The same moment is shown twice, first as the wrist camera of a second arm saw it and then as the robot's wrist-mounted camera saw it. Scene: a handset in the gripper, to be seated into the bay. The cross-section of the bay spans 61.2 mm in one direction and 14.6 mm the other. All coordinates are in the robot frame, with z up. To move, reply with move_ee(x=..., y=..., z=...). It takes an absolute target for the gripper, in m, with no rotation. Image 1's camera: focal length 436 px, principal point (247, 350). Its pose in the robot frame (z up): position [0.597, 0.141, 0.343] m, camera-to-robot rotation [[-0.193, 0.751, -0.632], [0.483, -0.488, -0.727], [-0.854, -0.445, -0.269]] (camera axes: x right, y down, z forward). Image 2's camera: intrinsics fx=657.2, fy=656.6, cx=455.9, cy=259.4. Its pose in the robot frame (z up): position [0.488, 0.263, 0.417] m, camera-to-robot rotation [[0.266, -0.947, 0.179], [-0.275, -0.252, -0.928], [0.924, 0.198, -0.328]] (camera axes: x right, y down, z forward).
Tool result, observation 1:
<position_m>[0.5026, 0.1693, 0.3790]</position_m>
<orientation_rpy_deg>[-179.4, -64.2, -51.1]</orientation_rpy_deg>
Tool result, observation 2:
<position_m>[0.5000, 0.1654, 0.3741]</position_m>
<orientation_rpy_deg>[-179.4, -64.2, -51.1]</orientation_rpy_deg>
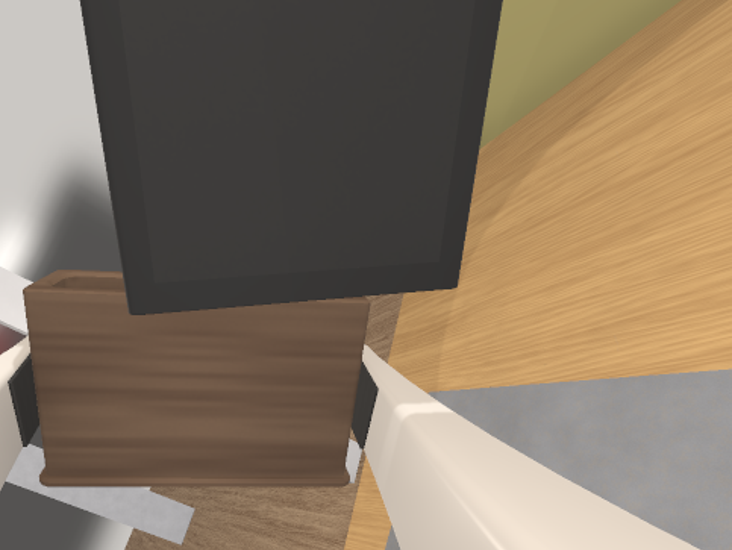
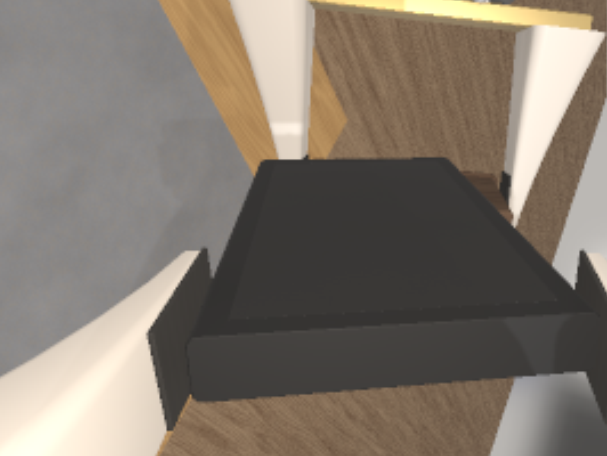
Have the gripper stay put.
move_ee(x=0.5000, y=0.1654, z=0.3741)
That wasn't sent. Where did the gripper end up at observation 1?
[0.5026, 0.1693, 0.3790]
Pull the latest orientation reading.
[-179.4, -64.2, -51.1]
